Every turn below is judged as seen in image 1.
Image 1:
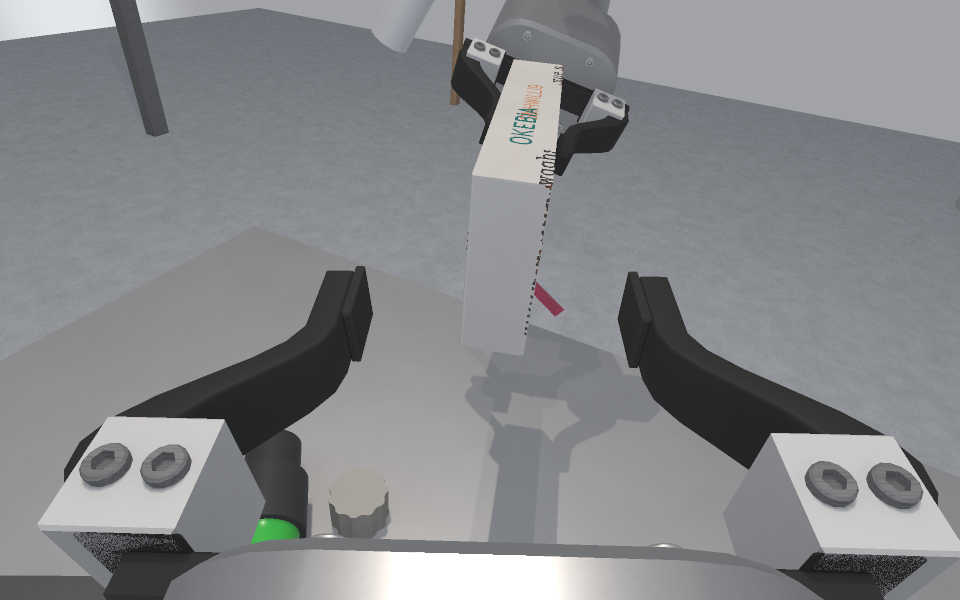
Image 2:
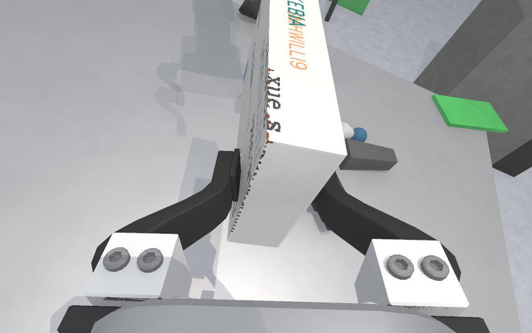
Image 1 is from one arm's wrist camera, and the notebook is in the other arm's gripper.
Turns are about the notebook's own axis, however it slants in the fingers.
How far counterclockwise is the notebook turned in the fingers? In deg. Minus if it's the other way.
+15
